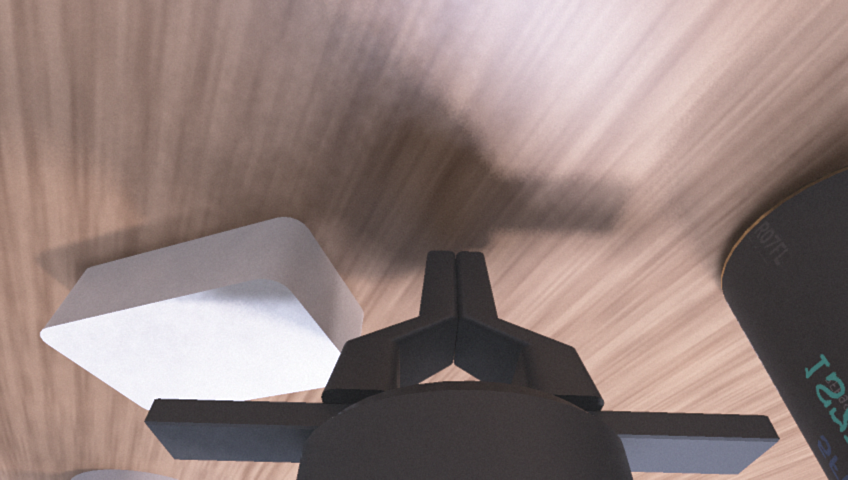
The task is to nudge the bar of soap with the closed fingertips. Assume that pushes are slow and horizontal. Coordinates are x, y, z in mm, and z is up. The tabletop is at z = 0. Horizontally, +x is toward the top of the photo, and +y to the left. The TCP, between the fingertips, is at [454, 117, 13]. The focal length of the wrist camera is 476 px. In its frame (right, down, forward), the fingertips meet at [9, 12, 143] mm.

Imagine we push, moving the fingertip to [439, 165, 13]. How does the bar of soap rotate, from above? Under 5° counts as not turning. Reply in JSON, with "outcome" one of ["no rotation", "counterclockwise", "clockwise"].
{"outcome": "no rotation"}
